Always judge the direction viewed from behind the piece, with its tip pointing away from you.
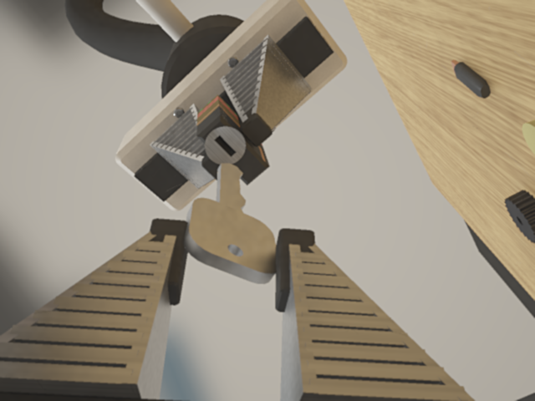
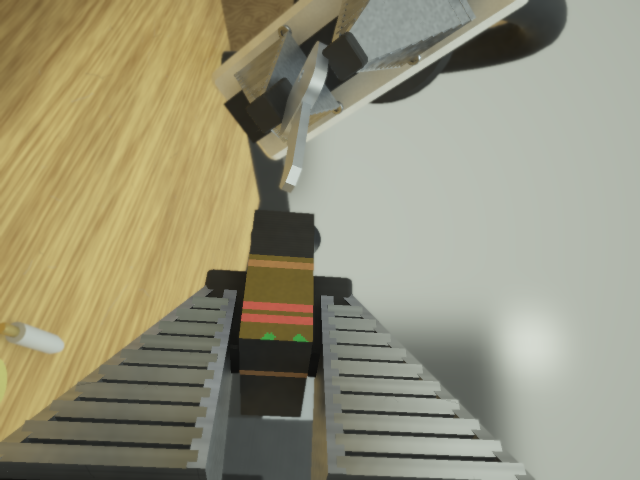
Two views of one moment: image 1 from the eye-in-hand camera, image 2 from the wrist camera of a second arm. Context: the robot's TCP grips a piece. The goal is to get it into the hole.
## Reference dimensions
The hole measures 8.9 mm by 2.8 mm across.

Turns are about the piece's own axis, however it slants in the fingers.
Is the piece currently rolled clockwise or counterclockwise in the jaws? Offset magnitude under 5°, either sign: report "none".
Clockwise
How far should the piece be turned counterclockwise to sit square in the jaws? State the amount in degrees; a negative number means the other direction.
23
